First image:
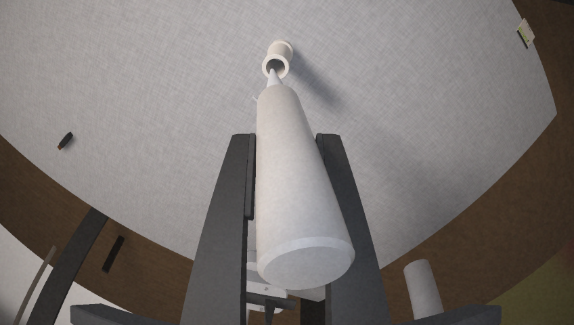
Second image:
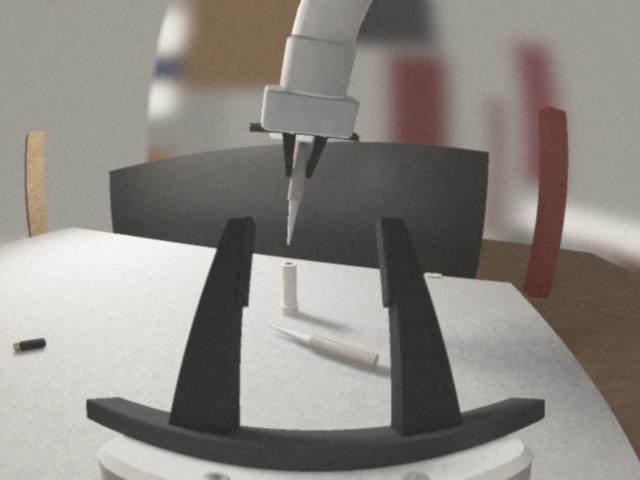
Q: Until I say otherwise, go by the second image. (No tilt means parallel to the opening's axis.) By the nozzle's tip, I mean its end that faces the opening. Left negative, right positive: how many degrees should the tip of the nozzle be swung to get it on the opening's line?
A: 7°

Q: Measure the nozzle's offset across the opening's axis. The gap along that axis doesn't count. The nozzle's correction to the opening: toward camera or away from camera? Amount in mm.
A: Toward camera, 3.7 mm.

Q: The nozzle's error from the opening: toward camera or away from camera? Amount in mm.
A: Away from camera, 3.7 mm.
